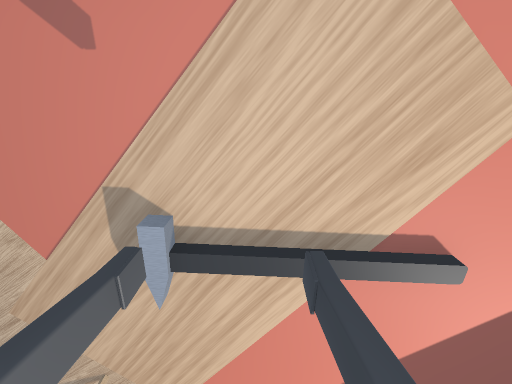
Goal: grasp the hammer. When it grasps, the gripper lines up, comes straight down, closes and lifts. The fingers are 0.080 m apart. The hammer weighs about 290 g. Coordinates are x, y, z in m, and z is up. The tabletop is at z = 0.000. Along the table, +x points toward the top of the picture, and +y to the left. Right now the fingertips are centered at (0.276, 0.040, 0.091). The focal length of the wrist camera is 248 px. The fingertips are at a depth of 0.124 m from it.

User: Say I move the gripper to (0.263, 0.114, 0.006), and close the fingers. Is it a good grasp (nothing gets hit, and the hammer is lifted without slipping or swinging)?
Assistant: Yes

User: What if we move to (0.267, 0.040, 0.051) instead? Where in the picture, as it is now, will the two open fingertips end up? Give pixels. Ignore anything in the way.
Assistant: (172, 238) and (293, 240)

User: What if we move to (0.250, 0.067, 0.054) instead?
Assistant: (135, 261) and (252, 263)

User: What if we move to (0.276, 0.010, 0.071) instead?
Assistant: (212, 241) and (351, 245)

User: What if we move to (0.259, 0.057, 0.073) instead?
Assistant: (133, 268) and (268, 271)

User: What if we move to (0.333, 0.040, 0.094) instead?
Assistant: (119, 150) and (314, 154)

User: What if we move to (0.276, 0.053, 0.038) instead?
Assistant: (159, 216) and (273, 219)

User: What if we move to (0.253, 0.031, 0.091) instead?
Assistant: (168, 299) and (318, 303)

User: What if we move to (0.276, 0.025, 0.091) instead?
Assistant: (174, 262) and (333, 266)
